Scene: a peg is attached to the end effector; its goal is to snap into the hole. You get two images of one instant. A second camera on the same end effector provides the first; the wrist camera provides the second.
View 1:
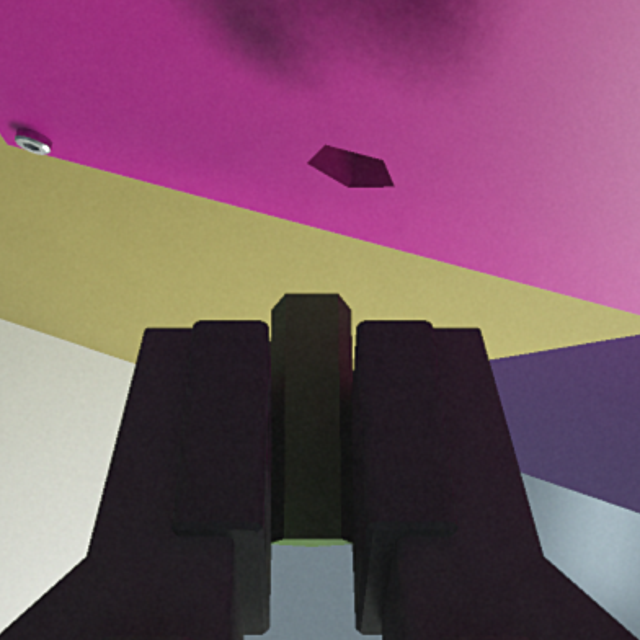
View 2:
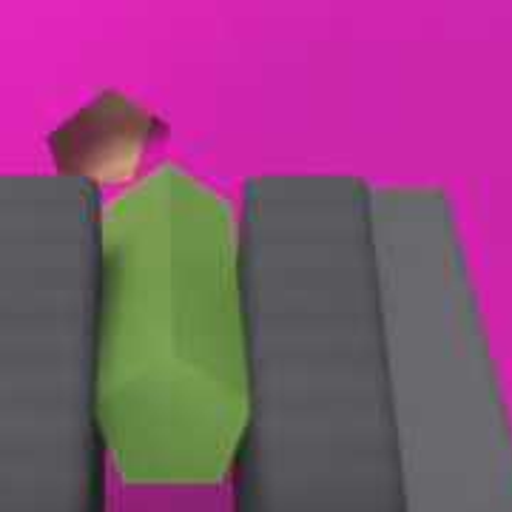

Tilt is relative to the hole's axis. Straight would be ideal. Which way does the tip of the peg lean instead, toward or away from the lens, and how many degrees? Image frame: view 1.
Away from the lens, 6°

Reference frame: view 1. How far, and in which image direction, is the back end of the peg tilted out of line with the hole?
15° to the right
